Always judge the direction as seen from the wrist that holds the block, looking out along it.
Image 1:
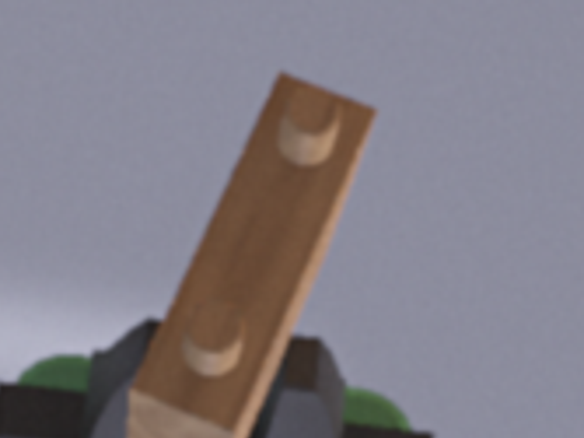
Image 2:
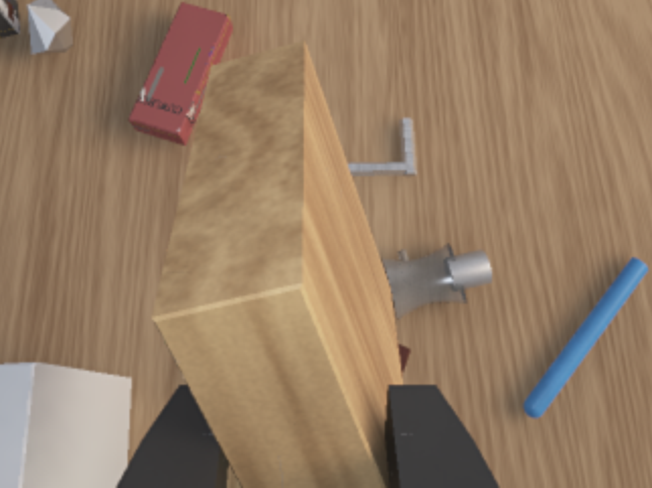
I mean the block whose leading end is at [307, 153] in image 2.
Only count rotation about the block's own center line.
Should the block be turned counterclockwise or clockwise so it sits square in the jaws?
Clockwise
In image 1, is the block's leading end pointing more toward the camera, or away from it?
Toward
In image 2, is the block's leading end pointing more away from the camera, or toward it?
Away
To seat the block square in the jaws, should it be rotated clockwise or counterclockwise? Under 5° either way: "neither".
Clockwise
